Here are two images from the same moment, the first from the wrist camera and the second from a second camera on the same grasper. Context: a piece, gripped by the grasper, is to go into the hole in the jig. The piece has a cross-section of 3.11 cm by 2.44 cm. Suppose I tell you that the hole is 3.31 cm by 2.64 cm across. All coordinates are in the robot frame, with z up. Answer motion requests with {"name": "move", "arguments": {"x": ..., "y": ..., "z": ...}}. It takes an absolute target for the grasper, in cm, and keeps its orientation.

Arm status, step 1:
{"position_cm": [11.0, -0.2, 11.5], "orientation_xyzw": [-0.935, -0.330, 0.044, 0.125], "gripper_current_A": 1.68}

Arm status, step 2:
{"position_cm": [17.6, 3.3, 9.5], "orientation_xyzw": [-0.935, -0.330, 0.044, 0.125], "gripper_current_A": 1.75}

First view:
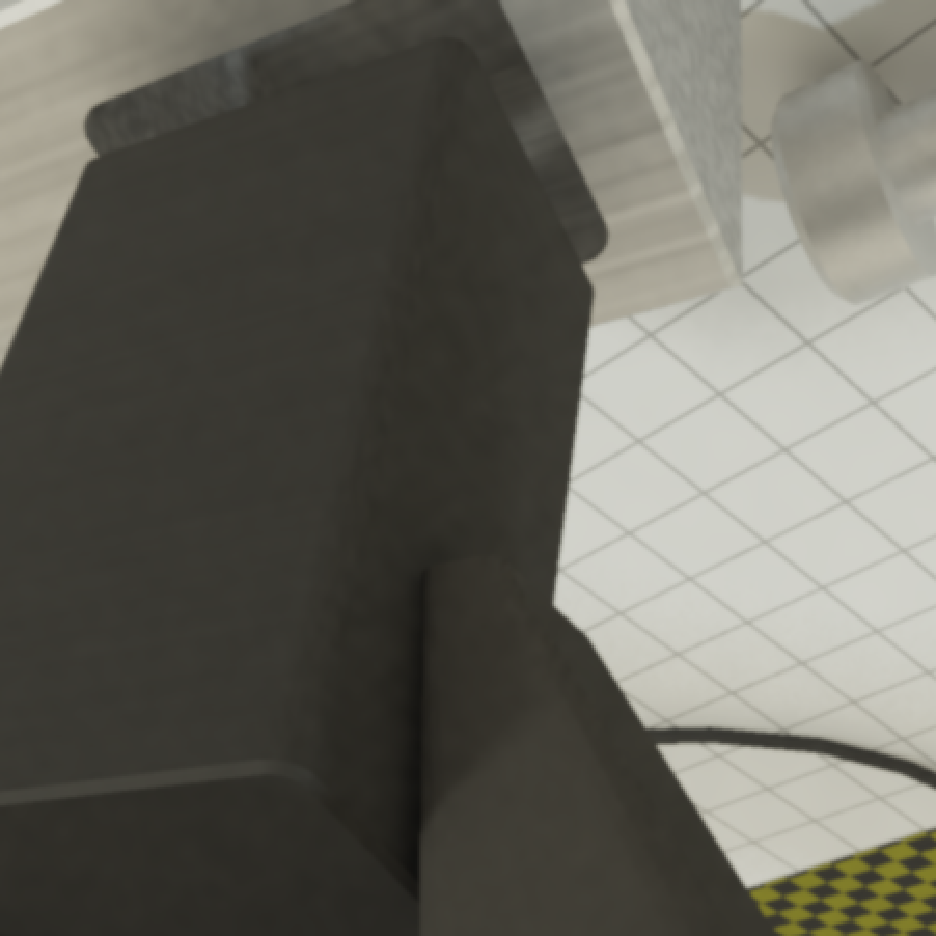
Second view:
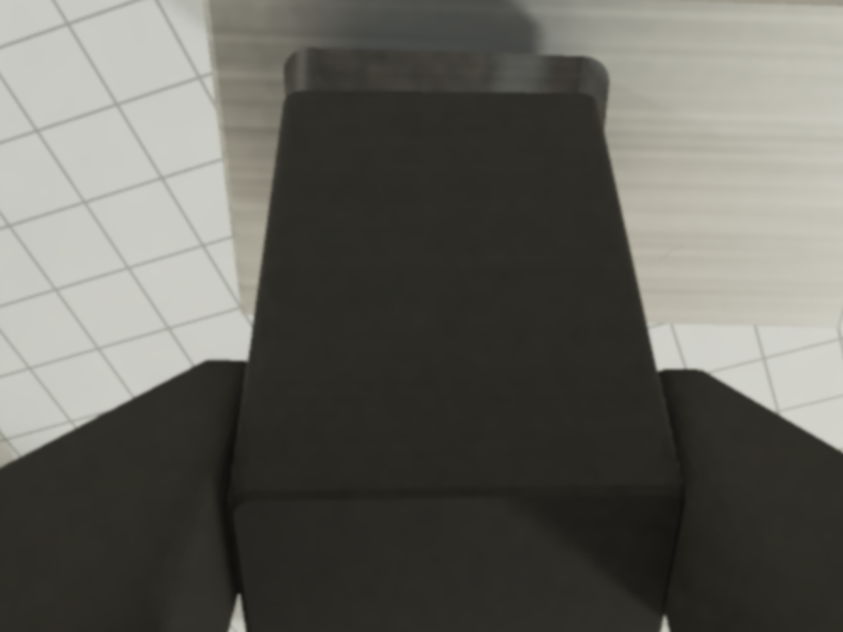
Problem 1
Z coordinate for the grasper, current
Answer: 9.5

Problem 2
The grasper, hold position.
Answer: {"name": "move", "arguments": {"x": 17.6, "y": 3.3, "z": 9.5}}

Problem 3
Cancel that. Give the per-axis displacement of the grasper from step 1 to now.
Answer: [6.6, 3.5, -2.0]

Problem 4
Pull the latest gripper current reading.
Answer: 1.75 A

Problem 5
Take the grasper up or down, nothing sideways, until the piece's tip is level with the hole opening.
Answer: {"name": "move", "arguments": {"x": 17.6, "y": 3.3, "z": 8.9}}
